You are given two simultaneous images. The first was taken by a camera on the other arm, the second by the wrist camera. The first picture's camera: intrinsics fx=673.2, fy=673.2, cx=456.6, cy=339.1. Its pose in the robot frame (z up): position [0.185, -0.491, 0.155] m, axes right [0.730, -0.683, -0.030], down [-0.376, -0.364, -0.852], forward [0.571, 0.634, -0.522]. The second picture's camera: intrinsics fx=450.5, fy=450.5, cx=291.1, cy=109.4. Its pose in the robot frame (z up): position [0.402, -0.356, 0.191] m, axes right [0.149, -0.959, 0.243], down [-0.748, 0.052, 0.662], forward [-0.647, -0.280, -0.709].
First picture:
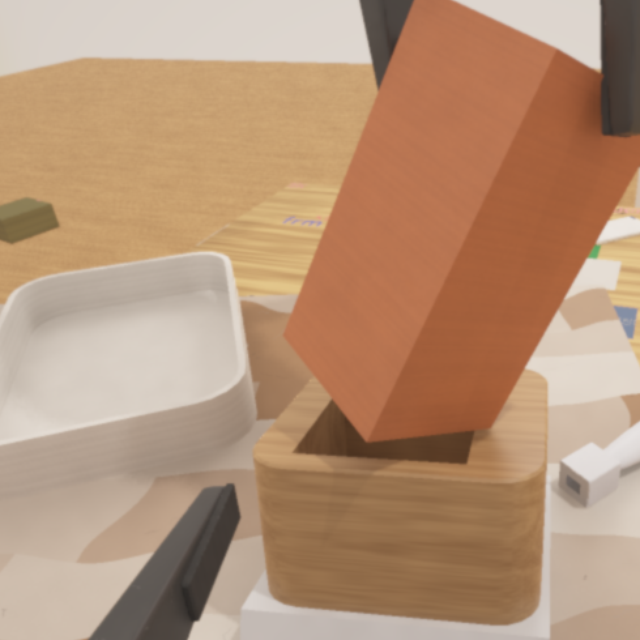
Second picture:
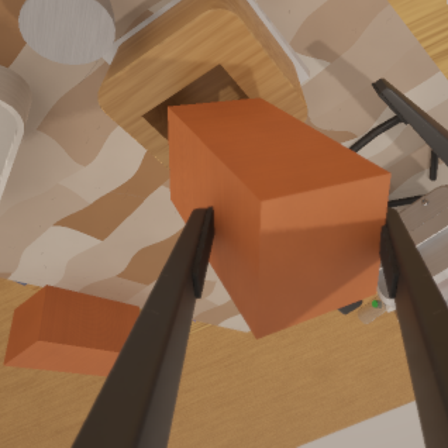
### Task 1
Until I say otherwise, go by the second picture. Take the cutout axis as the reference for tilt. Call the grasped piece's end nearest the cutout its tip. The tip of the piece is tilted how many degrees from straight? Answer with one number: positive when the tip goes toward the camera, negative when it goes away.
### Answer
-16°

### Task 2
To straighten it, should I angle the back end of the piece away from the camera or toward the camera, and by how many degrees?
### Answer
Away from the camera, 16 degrees

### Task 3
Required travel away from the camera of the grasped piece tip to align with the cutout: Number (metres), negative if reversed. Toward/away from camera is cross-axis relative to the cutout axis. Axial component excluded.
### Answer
-0.0040

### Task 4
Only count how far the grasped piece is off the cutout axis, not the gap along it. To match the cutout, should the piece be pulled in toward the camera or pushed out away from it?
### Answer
Pulled in

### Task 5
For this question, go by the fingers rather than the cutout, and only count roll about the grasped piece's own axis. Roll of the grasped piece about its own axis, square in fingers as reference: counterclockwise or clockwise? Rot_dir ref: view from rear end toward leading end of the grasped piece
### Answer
Clockwise

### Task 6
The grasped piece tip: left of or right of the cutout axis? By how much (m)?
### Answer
0.0024 m right

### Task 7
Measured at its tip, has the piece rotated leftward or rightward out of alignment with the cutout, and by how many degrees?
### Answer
Leftward, 20°

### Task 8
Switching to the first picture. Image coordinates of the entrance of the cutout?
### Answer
[396, 419]

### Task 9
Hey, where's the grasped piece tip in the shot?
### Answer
[388, 382]

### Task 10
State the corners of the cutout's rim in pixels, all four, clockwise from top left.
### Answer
[342, 384], [483, 391], [466, 464], [291, 453]

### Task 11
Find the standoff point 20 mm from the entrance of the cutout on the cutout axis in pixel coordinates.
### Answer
[394, 346]

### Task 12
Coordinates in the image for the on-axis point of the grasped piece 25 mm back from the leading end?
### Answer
[429, 296]

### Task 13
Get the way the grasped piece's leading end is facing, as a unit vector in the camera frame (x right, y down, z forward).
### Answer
[-0.42, 0.83, 0.37]

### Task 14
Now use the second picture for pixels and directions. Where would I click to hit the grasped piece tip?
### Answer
[216, 147]

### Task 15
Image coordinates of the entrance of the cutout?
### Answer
[211, 123]

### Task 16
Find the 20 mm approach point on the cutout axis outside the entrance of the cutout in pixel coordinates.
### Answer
[210, 151]

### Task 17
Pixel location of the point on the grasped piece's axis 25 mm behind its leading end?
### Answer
[240, 170]

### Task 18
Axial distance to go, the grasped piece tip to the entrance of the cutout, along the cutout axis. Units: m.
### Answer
0.0121 m

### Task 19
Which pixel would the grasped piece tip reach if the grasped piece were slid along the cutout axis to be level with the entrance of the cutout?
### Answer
[216, 130]

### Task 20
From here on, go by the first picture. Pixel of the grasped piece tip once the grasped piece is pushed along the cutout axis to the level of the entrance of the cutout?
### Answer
[390, 427]
